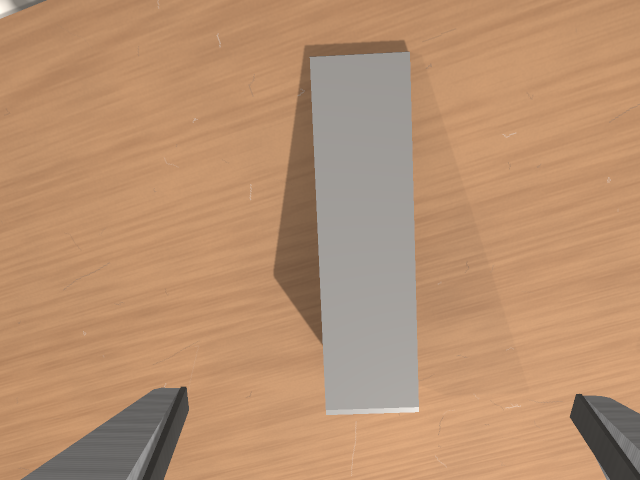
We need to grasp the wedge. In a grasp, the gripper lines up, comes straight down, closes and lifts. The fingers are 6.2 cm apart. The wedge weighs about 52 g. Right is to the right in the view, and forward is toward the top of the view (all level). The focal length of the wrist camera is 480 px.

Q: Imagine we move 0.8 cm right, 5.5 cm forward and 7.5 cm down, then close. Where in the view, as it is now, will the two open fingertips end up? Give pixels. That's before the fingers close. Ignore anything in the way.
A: [271, 32] and [508, 36]

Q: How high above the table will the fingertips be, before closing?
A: 1.5 cm

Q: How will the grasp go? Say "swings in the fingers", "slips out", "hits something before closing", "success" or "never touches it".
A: never touches it
